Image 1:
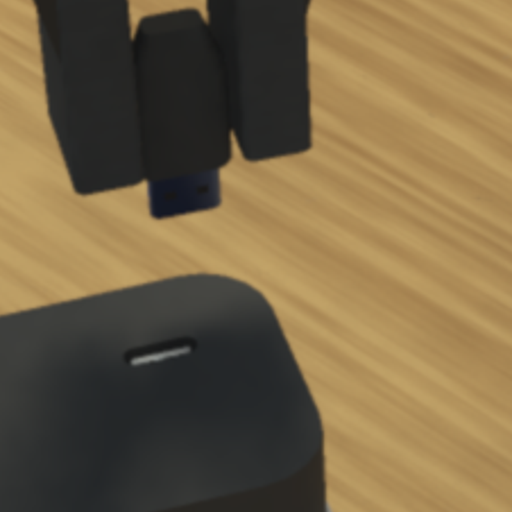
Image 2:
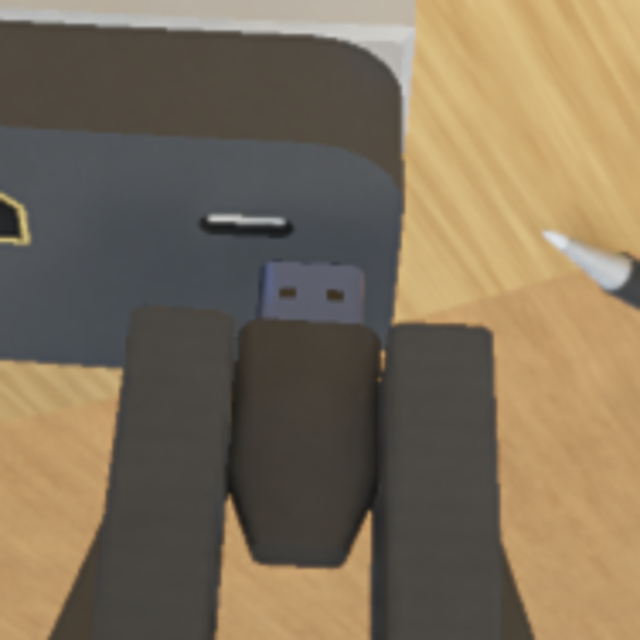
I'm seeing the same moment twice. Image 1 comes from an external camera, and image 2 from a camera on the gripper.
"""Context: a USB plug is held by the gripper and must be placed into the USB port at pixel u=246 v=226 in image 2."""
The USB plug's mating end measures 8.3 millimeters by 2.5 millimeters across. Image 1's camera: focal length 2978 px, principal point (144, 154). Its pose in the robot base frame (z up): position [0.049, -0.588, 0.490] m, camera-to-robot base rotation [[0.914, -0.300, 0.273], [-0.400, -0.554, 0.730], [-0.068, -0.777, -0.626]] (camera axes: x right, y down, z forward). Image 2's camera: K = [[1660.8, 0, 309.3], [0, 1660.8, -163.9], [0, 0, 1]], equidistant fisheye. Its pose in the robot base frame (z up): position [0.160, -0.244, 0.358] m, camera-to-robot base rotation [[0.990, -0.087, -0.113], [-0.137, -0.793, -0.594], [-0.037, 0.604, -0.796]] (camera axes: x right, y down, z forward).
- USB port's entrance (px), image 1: (160, 350)
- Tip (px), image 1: (185, 208)
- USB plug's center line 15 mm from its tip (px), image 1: (177, 103)
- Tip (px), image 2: (312, 270)
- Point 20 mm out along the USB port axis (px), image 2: (230, 413)
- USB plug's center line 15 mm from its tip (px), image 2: (304, 426)
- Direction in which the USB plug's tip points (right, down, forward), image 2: [0.04, -0.60, 0.80]
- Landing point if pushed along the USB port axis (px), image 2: (317, 162)
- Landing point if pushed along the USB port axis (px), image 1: (191, 287)
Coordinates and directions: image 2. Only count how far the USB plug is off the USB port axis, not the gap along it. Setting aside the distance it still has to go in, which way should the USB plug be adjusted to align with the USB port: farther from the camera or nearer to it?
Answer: Farther
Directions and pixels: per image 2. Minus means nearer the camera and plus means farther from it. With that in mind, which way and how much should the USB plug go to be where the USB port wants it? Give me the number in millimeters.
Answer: +9 mm
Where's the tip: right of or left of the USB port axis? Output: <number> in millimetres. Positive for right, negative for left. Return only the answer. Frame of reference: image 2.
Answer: 6
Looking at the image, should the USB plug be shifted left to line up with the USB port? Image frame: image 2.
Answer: Yes
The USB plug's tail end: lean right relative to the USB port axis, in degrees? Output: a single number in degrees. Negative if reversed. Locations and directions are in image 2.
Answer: 0.0
